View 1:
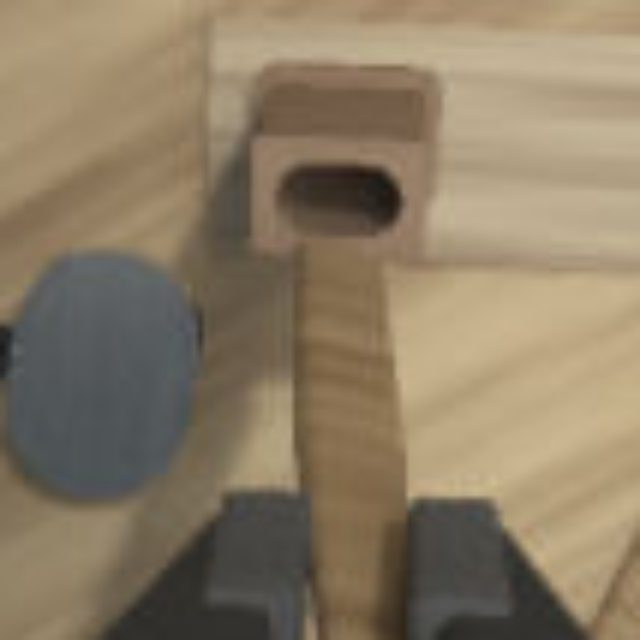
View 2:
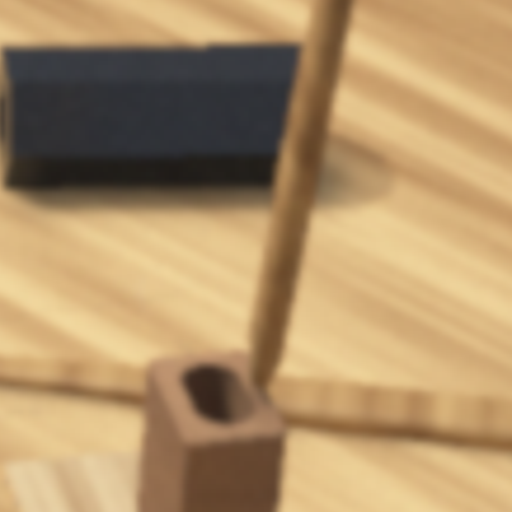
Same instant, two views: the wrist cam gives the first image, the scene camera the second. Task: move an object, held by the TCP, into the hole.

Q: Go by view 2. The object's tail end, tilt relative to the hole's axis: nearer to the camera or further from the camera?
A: further
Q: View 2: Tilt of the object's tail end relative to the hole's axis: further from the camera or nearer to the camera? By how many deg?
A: further, 5°
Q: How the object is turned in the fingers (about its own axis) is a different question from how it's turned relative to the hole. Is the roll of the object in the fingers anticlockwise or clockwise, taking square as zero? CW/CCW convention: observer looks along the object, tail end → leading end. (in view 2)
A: clockwise
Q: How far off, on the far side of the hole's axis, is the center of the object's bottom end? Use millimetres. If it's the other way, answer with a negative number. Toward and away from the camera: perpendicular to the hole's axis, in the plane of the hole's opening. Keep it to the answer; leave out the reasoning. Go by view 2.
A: +1.7
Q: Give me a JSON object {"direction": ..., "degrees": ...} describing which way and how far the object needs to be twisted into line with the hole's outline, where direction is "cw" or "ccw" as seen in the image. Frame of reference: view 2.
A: {"direction": "ccw", "degrees": 14}
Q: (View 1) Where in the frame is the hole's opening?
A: (339, 199)
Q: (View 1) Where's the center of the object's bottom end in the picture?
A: (336, 251)
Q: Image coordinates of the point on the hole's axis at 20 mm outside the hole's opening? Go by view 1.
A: (333, 243)
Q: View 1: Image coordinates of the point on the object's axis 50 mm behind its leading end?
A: (349, 456)
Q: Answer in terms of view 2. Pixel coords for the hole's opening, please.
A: (217, 393)
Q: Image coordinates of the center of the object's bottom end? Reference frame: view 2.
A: (259, 376)
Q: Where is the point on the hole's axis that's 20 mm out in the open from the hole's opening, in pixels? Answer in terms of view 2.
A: (230, 251)
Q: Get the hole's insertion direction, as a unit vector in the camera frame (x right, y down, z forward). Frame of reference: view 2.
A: [-0.11, 0.78, 0.61]
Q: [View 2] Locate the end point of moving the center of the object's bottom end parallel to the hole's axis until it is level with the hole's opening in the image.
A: (258, 389)
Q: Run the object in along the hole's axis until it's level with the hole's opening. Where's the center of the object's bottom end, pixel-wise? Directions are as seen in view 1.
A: (337, 247)
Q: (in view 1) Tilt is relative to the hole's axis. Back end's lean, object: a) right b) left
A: a
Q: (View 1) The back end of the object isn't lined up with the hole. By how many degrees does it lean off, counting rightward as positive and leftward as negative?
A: +3°
